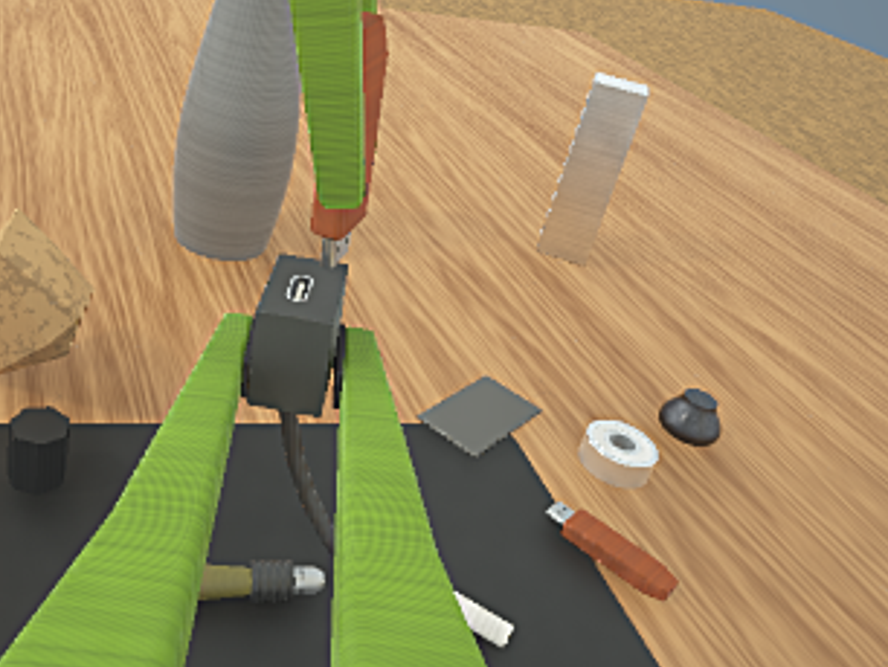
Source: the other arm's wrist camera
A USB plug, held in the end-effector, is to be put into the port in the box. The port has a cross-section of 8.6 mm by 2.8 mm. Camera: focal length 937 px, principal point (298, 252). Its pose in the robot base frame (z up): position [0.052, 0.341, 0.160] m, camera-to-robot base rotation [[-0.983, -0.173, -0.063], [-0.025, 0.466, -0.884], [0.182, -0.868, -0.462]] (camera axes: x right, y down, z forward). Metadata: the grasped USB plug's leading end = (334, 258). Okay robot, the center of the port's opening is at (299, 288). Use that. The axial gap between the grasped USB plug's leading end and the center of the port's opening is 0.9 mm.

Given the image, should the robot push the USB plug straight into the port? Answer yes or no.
No. Tilt the USB plug's rear end 4 deg further from the camera, pivoting on its tip. Twist it 17 deg anticlockwise, as seen from its rear end. Shift the USB plug 5.2 mm to the left and 10.7 mm nearer to the camera. Then push it straight in.

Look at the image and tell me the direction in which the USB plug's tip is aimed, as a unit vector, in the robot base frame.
[-0.10, -0.05, -0.99]

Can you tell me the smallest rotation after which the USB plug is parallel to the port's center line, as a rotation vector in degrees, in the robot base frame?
[4, -1, 0]

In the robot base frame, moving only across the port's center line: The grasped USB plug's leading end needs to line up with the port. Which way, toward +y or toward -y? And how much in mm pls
+y, 10.5 mm

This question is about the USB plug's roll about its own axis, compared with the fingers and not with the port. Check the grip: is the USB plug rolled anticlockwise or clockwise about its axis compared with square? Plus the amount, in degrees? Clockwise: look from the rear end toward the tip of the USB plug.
Hard to tell from this view: somewhere between 35 deg clockwise and 7 deg clockwise. I'd look again from closer, or from another side.

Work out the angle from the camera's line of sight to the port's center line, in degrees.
61 deg

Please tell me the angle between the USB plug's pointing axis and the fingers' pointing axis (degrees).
11 deg

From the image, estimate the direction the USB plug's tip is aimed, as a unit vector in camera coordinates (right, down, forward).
[-0.08, 0.85, 0.51]

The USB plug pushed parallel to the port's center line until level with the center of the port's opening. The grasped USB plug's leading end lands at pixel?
(333, 262)

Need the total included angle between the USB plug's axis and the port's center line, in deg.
4 deg
